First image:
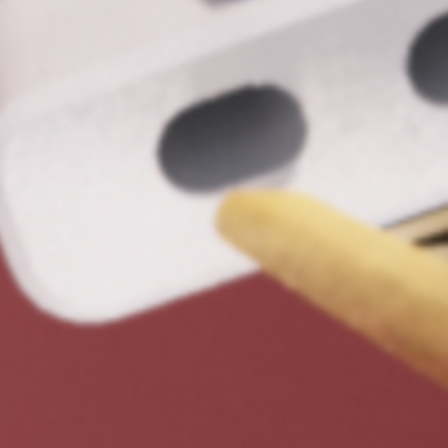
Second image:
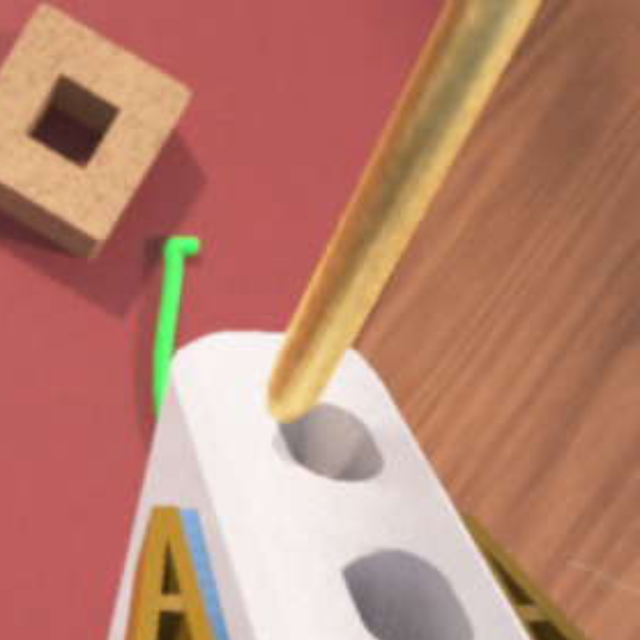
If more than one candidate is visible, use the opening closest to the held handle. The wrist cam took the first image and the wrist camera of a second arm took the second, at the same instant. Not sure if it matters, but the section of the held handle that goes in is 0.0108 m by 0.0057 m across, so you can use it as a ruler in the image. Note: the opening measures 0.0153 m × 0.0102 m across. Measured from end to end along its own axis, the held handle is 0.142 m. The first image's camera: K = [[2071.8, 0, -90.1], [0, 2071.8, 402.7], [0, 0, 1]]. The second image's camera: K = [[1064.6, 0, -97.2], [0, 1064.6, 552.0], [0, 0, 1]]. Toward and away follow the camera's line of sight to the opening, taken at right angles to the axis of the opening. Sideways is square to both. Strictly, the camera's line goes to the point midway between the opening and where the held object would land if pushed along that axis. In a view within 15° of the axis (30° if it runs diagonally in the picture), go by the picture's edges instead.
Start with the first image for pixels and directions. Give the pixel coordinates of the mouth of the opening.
(231, 142)

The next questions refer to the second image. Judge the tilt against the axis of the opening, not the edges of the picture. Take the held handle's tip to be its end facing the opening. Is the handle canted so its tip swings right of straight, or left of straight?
Left

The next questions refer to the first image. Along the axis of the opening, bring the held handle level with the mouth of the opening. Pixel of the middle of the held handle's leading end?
(248, 199)

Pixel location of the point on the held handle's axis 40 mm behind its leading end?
(405, 297)

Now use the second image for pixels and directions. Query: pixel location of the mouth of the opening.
(328, 439)

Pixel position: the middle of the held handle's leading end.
(283, 402)

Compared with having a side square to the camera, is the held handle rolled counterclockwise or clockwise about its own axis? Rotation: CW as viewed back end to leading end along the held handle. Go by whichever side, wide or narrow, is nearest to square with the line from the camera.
Counterclockwise

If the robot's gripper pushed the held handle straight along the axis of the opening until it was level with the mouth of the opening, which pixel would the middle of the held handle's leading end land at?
(273, 436)

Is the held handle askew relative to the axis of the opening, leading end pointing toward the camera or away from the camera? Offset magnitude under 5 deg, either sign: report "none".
Away

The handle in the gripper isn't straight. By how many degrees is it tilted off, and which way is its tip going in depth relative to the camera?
7.9°, tip away from the camera

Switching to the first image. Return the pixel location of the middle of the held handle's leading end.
(255, 212)

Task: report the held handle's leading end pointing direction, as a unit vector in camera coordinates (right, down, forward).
[-0.14, -0.26, 0.96]

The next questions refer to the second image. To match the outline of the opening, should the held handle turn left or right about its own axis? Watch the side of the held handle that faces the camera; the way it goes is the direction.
Right

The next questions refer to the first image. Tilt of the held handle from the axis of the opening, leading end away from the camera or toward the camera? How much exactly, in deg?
Away, 2.3 deg
